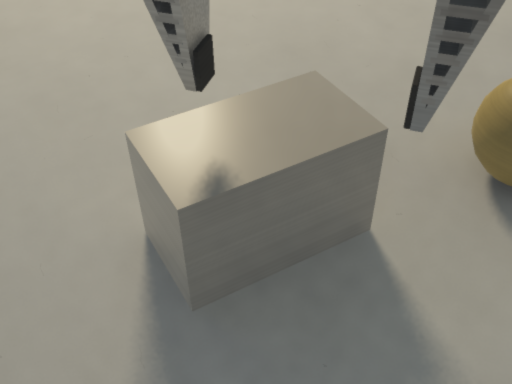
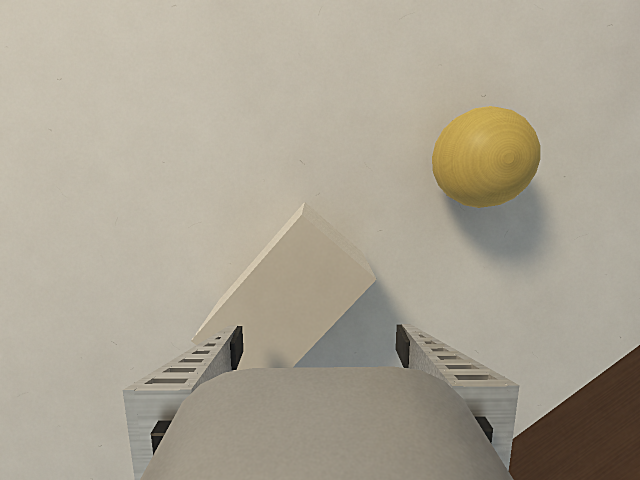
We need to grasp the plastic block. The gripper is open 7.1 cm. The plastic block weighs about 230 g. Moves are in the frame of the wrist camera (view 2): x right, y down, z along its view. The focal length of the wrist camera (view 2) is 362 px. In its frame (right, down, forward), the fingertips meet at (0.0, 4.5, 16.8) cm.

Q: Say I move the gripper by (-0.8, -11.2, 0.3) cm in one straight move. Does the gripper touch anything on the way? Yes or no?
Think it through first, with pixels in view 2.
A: Path of the gripper's tip: (319, 337) to (303, 99)
Height above the table: 7.7 cm to 5.1 cm
Nothing is in the way.
Answer: No
